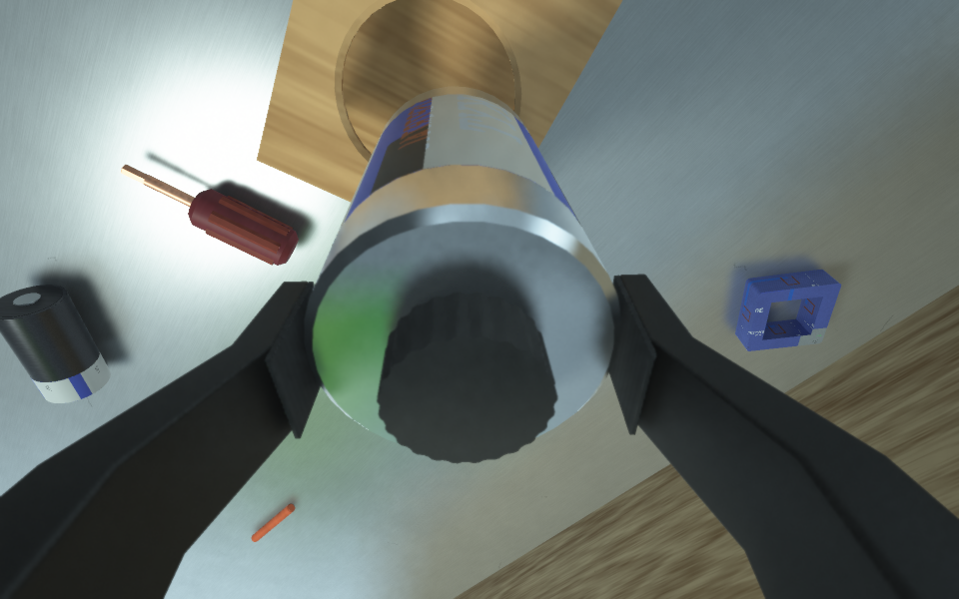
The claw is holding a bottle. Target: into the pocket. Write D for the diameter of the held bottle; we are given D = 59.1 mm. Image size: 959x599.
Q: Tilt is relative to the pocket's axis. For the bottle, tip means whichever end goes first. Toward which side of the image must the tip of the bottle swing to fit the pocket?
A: Right

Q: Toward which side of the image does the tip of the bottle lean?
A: Left

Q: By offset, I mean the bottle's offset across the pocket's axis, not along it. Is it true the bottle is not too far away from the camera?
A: No

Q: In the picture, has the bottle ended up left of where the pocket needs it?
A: No

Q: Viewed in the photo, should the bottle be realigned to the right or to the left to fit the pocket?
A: Left
